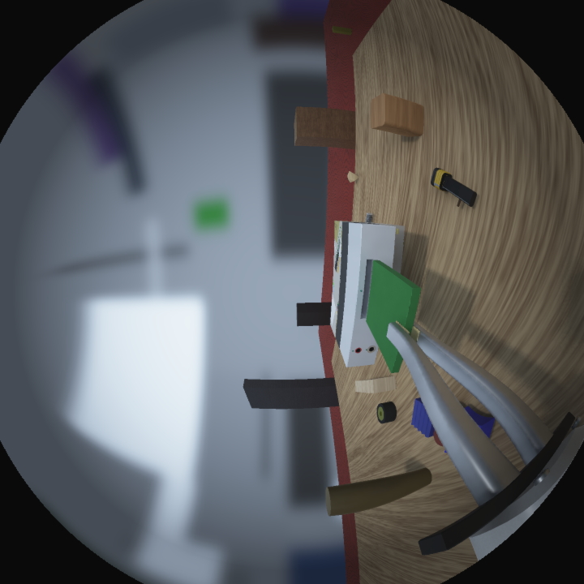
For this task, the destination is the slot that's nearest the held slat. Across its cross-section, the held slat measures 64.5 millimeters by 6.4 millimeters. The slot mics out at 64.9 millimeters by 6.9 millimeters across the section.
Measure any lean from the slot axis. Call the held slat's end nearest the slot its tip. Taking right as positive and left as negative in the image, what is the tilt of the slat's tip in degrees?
5°

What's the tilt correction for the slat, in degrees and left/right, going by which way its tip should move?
5° left

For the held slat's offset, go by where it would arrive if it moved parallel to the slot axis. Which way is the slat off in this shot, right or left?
It's off to the right.

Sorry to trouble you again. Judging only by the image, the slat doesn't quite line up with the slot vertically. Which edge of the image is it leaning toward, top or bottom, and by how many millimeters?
Top, 1.9 mm

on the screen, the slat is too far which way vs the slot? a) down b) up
b
